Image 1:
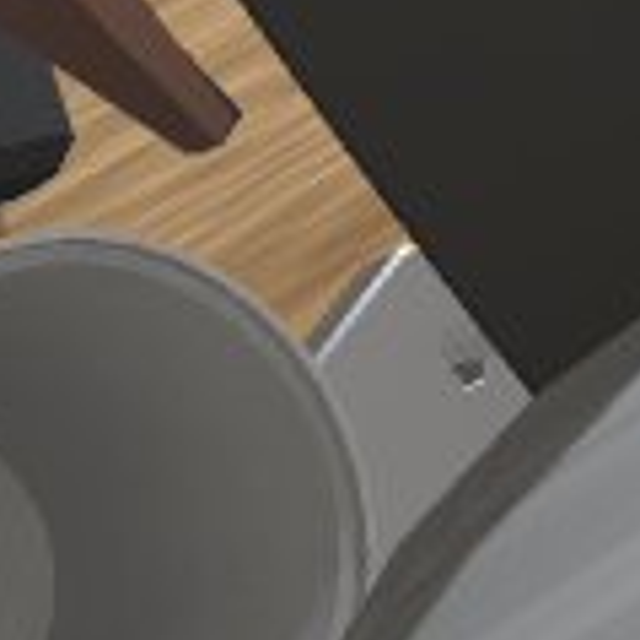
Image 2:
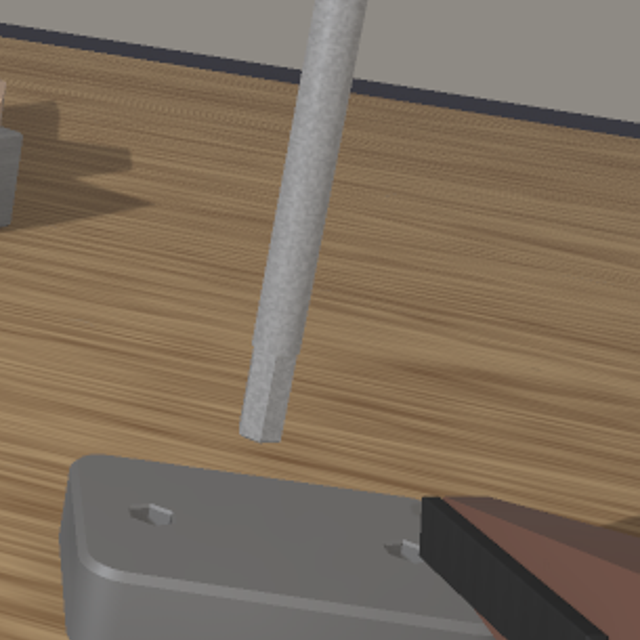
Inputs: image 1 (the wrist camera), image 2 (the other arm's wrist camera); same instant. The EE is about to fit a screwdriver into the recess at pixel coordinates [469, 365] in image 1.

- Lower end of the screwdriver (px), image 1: [453, 346]
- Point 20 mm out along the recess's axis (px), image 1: [562, 335]
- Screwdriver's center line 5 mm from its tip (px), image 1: [477, 338]
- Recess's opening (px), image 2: [152, 514]
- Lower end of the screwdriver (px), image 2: [259, 436]
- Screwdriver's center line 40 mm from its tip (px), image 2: [328, 66]
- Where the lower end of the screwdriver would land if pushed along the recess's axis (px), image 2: [236, 557]
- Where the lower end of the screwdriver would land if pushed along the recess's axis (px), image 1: [391, 367]

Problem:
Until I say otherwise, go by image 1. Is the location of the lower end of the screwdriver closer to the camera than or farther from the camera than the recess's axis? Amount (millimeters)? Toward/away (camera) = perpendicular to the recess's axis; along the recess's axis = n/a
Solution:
Closer, 11.4 mm

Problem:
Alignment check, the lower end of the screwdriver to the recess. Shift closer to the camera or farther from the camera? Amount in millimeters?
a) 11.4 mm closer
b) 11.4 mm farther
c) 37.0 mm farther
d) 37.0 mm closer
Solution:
b

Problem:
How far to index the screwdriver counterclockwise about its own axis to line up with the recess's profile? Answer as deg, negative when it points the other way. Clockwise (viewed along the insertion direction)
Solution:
7
